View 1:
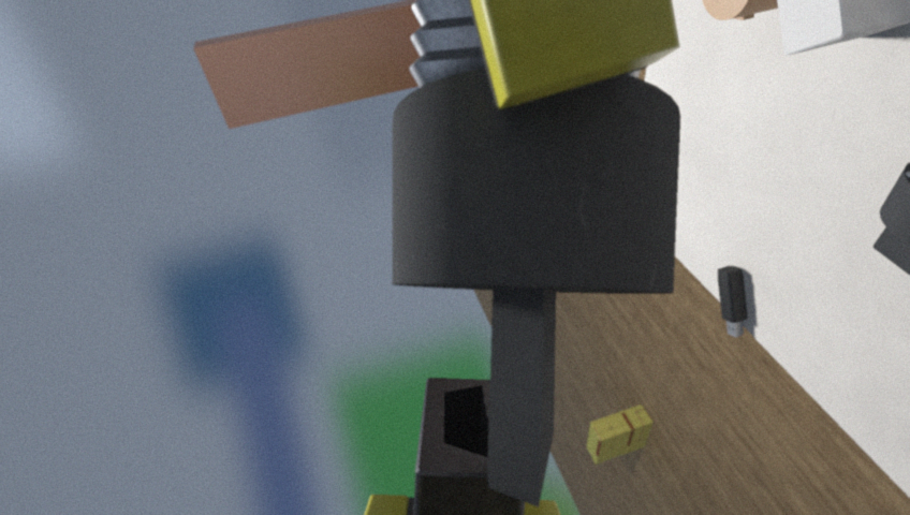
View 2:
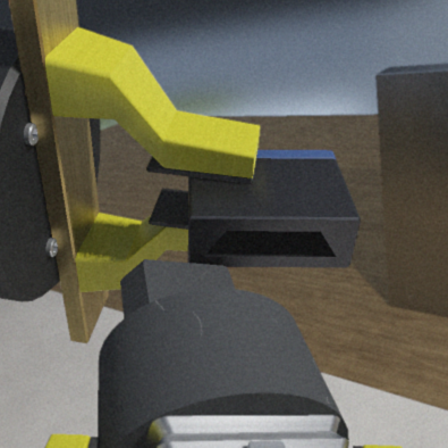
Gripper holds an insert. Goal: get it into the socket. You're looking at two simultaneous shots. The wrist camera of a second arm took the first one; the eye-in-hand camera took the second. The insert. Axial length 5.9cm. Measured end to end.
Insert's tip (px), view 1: [524, 464]
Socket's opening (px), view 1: [466, 415]
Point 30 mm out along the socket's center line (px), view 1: [475, 233]
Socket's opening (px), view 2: [272, 244]
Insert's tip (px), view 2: [182, 272]
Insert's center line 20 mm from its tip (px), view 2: [199, 345]
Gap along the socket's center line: 0.22 cm
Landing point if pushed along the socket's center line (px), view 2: [182, 265]
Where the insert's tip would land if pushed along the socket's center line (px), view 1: [523, 480]
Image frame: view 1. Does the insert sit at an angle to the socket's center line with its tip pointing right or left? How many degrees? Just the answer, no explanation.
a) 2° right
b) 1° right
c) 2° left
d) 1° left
a
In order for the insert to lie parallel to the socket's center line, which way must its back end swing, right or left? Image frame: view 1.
Right
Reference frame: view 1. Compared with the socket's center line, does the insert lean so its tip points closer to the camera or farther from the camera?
Closer
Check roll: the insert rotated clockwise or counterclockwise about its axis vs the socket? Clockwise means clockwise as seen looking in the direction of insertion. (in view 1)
Clockwise
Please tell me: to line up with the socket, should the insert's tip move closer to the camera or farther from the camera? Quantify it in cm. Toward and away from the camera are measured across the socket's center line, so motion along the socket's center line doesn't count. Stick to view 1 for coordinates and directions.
1.86 cm farther
